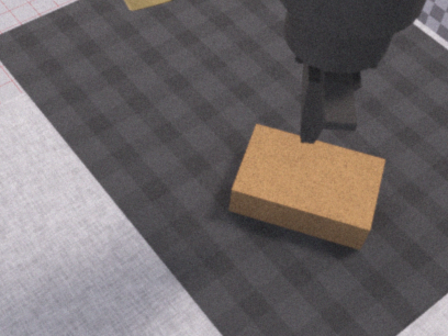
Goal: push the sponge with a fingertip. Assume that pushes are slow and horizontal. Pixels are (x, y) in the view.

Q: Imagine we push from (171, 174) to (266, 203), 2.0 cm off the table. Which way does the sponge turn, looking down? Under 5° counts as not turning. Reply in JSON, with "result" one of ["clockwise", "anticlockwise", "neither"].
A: {"result": "anticlockwise"}
